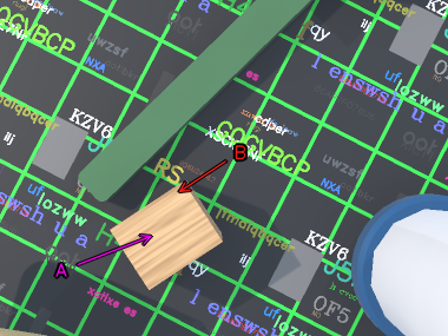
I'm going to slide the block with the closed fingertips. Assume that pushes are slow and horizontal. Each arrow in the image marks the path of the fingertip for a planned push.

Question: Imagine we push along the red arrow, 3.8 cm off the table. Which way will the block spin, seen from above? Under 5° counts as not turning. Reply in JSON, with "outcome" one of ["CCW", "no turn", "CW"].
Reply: {"outcome": "CCW"}
